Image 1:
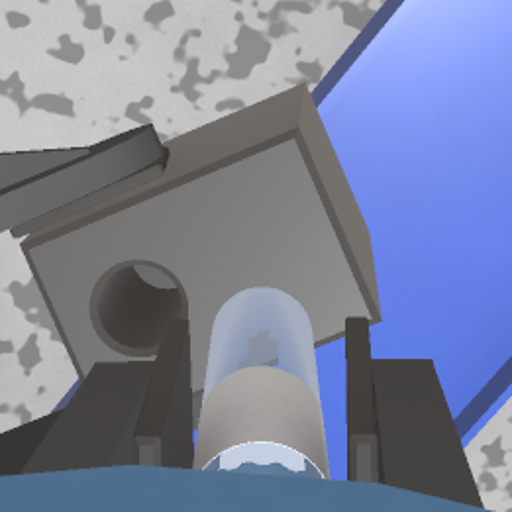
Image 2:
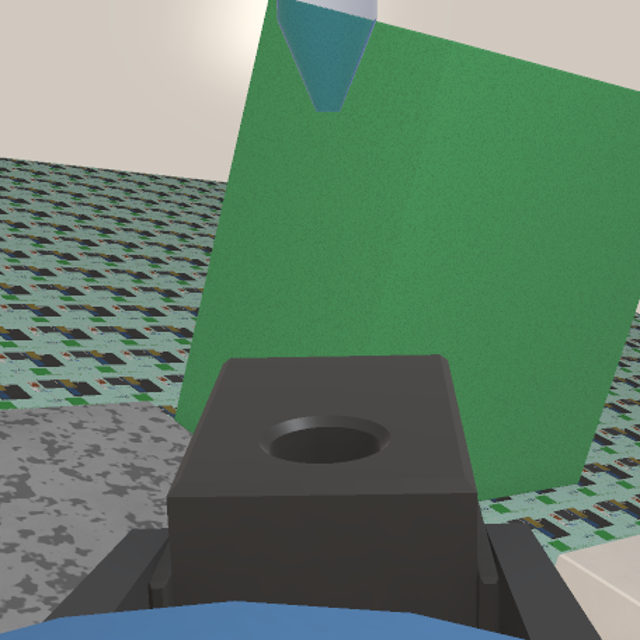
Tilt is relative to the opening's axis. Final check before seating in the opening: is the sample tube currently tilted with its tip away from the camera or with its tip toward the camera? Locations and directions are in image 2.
It is tilted with its tip 2° toward the camera.
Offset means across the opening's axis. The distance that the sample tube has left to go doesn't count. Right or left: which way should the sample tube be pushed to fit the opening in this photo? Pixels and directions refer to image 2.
It should be pushed to the left.
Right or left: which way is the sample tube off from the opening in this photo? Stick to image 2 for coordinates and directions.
It's off to the right.
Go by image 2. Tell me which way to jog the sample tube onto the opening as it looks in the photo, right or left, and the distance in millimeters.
Left, 1.1 millimeters
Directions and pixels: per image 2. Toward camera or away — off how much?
15.9 mm away from the camera.
